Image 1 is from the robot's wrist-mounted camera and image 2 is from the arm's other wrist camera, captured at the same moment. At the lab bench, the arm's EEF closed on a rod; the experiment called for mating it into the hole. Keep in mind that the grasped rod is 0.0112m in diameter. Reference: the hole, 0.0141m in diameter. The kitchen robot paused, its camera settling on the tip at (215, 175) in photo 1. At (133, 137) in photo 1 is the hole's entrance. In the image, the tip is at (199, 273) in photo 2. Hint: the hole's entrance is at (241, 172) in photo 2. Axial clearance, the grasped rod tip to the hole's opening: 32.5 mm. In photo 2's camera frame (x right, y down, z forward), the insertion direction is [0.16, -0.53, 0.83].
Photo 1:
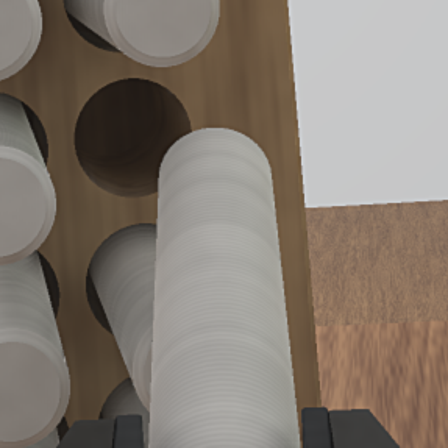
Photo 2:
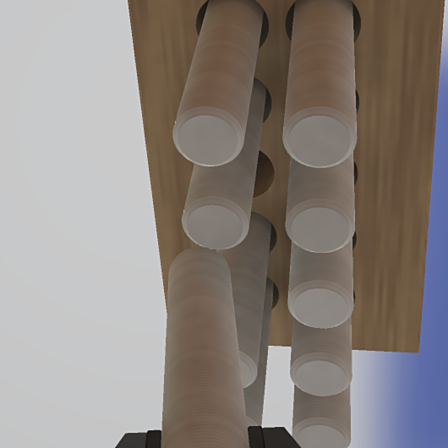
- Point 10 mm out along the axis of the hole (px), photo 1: (142, 148)
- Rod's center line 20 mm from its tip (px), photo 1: (218, 275)
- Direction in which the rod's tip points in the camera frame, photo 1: [0.03, -0.26, 0.97]
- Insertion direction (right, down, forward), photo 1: [-0.11, 0.05, 0.99]
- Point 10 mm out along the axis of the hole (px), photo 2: (236, 200)
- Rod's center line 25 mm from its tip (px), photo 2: (201, 339)
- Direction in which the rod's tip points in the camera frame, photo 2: [0.03, -0.26, 0.97]
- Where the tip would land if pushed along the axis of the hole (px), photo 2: (218, 171)
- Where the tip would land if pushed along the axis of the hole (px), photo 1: (173, 135)
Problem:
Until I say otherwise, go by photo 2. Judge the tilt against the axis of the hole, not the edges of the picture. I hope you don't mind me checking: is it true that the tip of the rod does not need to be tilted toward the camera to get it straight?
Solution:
No
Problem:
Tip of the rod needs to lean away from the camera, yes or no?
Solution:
No
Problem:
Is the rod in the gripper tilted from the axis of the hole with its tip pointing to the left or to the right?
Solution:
Left
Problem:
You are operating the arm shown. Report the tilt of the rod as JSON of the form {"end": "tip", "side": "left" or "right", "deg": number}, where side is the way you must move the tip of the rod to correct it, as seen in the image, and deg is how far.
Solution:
{"end": "tip", "side": "right", "deg": 6}
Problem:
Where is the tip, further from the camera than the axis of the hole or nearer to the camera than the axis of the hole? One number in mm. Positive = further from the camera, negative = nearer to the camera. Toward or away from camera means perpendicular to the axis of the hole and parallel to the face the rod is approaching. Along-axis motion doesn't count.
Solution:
1
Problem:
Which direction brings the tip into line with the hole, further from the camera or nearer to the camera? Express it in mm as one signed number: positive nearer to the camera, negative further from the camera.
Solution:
1
